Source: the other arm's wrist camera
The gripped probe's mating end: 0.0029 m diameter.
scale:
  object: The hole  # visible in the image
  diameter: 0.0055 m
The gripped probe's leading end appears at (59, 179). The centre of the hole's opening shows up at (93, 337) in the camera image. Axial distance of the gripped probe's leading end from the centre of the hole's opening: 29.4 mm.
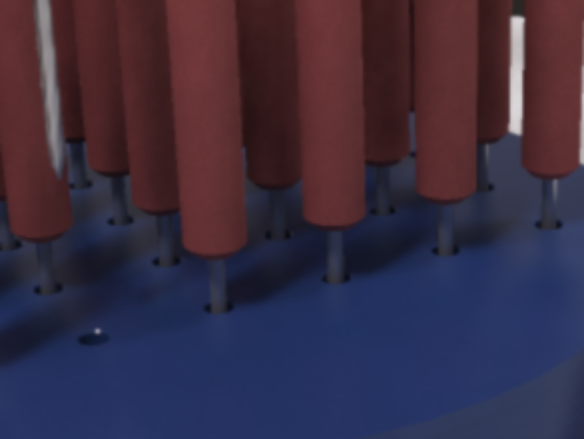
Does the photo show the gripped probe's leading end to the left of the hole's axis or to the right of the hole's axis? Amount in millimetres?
3.1 mm left

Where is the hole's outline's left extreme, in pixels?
(78, 339)

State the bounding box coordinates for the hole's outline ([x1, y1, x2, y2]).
[78, 330, 109, 344]

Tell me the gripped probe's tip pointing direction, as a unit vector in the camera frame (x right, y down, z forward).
[0.04, 0.92, 0.39]

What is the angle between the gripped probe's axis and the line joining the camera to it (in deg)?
70

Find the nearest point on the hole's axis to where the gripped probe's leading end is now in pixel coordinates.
(78, 179)

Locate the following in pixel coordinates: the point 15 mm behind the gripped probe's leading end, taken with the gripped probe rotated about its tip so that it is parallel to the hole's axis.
(50, 93)

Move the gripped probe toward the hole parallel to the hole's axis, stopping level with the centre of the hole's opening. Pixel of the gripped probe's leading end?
(75, 337)
